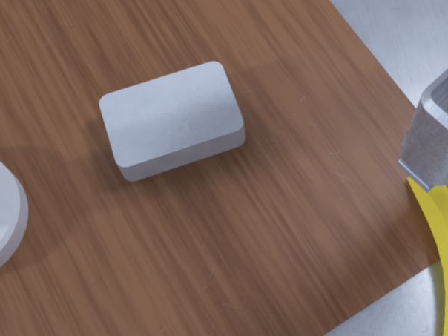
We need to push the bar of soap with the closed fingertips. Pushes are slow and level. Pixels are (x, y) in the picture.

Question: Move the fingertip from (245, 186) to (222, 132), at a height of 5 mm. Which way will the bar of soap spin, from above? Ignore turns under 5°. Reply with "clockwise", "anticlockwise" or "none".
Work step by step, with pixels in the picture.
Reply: In the picture, it goes mostly up.
The center of mass is at (173, 120). Projected to the push's height, it's at (175, 126).
The push's line passes right of the center of mass.
Pushing up, right of the center of mass, turns it counterclockwise.
Answer: anticlockwise
